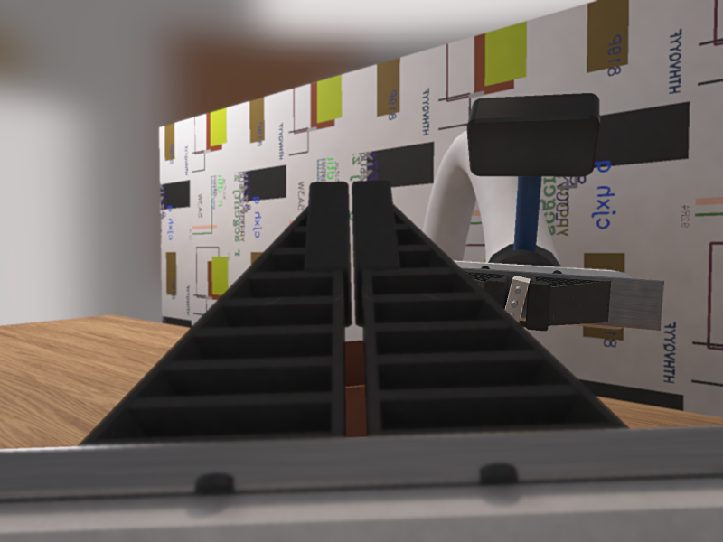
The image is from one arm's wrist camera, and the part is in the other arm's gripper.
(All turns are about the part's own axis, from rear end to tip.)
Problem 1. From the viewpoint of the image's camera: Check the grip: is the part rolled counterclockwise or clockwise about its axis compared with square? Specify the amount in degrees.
clockwise, 10 deg
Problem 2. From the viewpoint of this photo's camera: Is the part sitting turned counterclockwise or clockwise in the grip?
clockwise
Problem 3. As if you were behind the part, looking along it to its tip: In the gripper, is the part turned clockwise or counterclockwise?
counterclockwise
